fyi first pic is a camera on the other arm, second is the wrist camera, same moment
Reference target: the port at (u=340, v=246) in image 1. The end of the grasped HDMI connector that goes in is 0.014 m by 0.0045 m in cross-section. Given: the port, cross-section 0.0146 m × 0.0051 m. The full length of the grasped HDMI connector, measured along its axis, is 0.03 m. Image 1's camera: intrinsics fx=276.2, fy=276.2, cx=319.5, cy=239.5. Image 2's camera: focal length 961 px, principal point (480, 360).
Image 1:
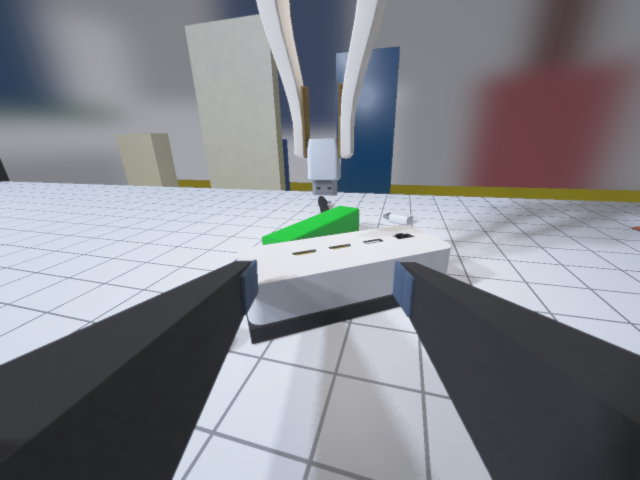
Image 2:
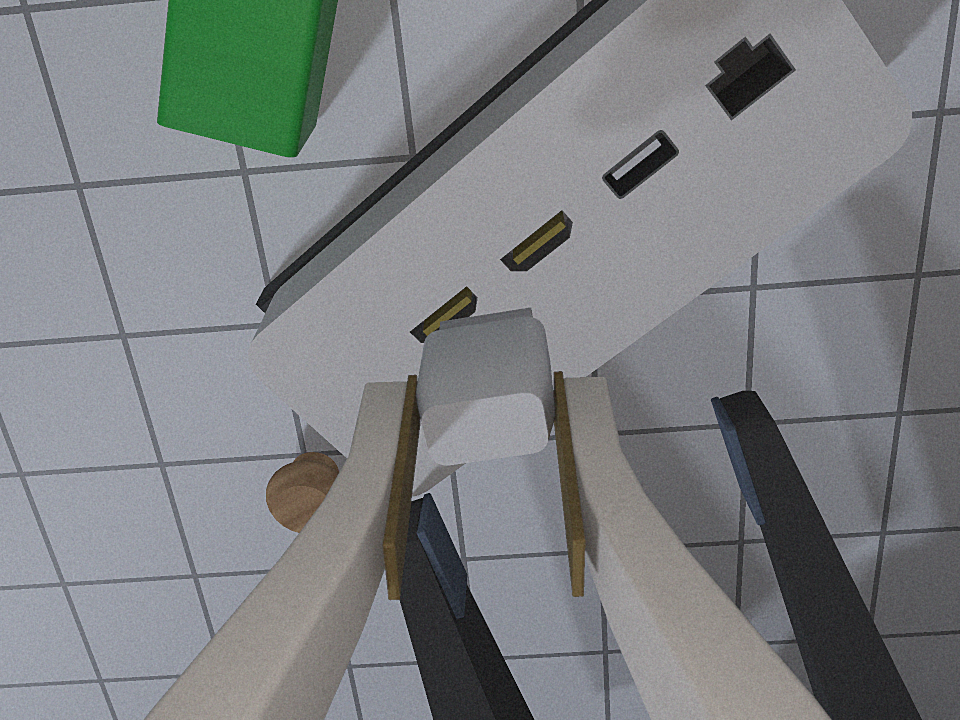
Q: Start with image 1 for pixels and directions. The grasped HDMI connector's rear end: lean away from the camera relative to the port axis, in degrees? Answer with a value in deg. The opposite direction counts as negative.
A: 1.4

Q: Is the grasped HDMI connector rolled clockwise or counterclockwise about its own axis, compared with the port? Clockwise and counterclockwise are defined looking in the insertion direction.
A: clockwise

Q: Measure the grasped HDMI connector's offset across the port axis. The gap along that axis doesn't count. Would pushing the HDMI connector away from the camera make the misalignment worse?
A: Yes

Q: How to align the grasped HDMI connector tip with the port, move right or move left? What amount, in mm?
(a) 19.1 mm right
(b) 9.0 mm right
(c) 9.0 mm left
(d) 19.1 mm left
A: b

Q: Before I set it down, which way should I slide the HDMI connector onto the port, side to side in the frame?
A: Right
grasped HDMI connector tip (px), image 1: (324, 195)
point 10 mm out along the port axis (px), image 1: (340, 231)
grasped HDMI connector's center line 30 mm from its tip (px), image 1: (324, 139)
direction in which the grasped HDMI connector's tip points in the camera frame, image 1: [0.02, 0.94, 0.34]
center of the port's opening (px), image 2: (539, 244)
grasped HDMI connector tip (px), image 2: (488, 327)
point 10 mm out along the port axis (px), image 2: (541, 266)
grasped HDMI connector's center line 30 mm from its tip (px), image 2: (485, 428)
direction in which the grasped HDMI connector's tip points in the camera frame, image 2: [0.02, -0.45, 0.89]
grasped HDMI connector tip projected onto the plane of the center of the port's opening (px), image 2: (489, 250)
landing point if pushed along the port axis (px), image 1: (325, 245)
